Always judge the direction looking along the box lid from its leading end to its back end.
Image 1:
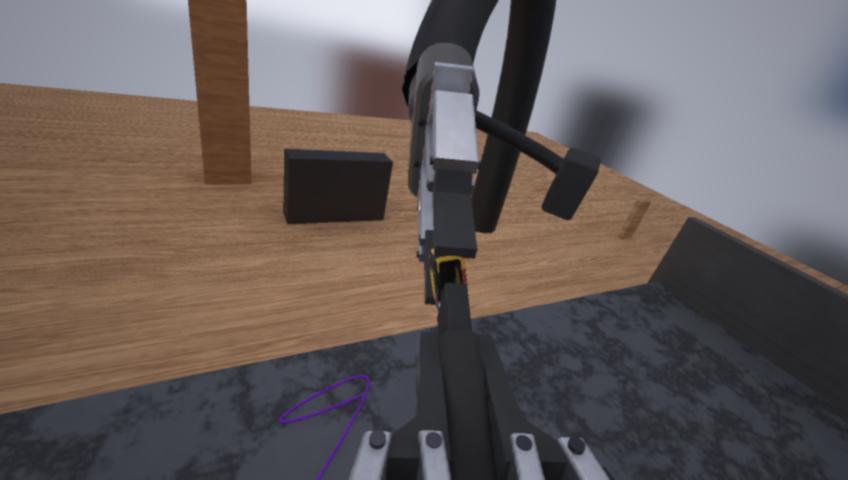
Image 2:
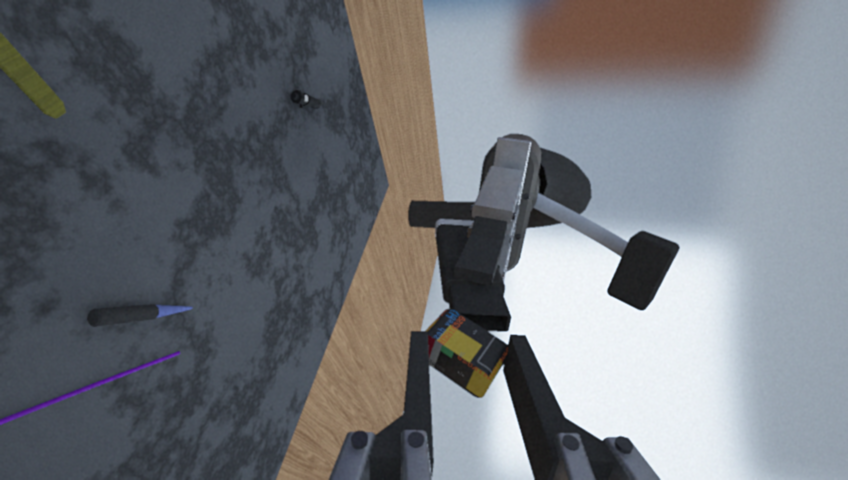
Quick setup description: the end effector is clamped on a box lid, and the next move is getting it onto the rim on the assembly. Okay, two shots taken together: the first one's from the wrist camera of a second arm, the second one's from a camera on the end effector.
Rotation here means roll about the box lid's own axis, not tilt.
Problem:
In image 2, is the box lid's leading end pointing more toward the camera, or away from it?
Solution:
away
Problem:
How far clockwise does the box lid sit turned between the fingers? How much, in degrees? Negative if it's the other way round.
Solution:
-9.9
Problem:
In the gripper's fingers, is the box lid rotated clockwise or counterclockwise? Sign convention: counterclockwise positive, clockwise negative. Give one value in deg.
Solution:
+9.9
